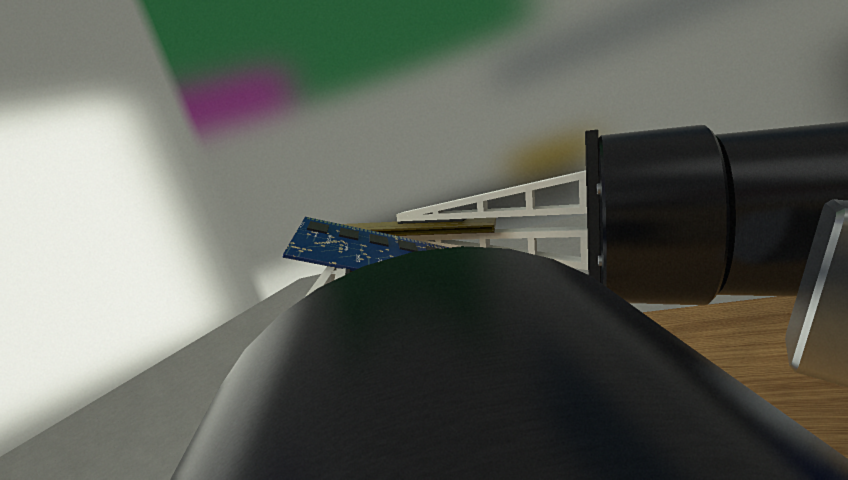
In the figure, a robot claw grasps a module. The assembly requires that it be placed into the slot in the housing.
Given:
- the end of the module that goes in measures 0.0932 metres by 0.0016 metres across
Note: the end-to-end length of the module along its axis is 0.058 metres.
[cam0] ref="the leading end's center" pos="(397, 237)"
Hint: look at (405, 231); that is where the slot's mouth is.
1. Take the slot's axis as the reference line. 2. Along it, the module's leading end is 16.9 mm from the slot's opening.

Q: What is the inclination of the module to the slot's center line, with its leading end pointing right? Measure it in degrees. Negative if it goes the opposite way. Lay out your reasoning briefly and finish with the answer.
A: Leading end at (397, 237)
20 mm back along its center line: (400, 249)
If it were straight, that would be at (386, 246)
The difference has a component of 13.7 px right
At about 2.08 px/mm, that's 13.7 / 2.08 = 6.6 mm
Its rear end leans asin(6.6 / 20) = 19° that way, so its leading end points left
Final answer: -19
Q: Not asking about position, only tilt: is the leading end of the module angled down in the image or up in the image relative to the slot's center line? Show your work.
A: Leading end at (397, 237)
20 mm back along its center line: (400, 249)
If it were straight, that would be at (386, 246)
The difference has a component of 3.6 px down in the image
At about 2.1 px/mm, that's 3.6 / 2.1 = 1.7 mm
Its rear end leans asin(1.7 / 20) = 5° that way, so its leading end points up in the image
Final answer: up
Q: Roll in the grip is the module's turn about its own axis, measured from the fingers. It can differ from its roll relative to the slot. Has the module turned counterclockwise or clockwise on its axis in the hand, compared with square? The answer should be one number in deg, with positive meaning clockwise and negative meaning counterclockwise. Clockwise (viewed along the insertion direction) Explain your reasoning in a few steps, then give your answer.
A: Across its leading end, its midline runs from (309, 218) to (478, 254)
Square in the fingers, that would run from (308, 240) to (481, 235)
So it's rolled about 14° clockwise
Final answer: 14
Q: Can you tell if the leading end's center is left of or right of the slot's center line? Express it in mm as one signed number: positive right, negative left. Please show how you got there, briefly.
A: Leading end at (397, 237), slot at (405, 231)
Gap along the axis ≈ 16.9 mm
Pushed straight in, it lands at (405, 231)
Its miss has a component of 0.1 px left
Scale that way ≈ 1.77 px/mm
Offset = 0.1 / 1.77 = 0.1 mm
Final answer: -0.1
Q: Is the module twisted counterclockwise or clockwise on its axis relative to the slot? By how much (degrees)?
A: clockwise, 19°
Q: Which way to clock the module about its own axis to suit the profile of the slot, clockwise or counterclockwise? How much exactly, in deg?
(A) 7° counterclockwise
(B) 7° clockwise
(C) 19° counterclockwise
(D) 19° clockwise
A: C
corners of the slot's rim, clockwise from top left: (329, 233), (487, 226), (488, 230), (330, 236)
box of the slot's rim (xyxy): [329, 226, 488, 236]
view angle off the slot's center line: 18°
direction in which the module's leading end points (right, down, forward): [-0.13, -0.29, 0.95]
